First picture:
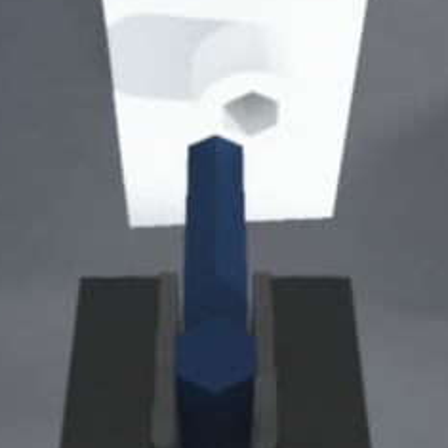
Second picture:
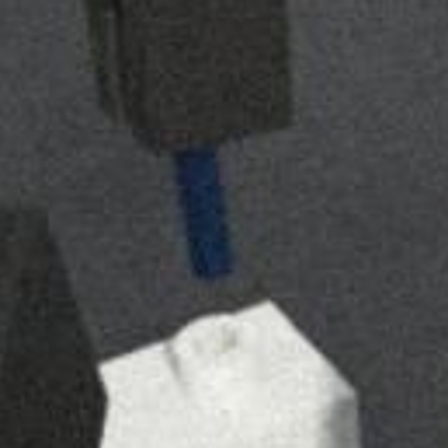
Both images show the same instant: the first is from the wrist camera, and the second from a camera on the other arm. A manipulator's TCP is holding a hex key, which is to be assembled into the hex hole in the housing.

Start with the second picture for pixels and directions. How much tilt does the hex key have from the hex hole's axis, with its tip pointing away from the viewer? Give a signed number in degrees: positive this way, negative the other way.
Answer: -4.0
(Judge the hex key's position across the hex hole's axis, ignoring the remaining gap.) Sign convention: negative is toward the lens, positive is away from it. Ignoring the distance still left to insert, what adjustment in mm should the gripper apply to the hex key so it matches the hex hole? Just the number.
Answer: -5
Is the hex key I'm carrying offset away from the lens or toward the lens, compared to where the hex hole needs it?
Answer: It's offset away from the lens.
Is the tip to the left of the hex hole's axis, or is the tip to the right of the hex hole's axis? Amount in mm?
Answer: right, 1 mm
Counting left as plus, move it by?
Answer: 1 mm
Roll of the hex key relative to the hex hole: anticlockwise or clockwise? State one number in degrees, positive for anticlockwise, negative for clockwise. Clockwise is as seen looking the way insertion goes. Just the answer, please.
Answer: 0.0
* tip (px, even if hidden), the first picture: (215, 154)
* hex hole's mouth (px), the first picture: (250, 114)
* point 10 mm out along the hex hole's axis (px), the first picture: (258, 178)
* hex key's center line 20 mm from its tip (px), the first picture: (215, 302)
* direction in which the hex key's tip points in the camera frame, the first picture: [0.00, -0.81, 0.59]
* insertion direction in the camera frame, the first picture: [-0.07, -0.82, 0.57]
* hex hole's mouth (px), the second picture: (216, 340)
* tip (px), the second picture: (213, 272)
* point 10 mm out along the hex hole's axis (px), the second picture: (208, 286)
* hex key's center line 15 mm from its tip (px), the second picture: (200, 184)
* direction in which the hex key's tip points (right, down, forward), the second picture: [0.05, 0.88, 0.47]
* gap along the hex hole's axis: 9 mm
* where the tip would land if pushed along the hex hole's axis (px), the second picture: (221, 319)
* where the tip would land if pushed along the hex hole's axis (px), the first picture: (210, 98)
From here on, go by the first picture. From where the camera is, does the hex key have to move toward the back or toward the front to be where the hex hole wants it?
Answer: back
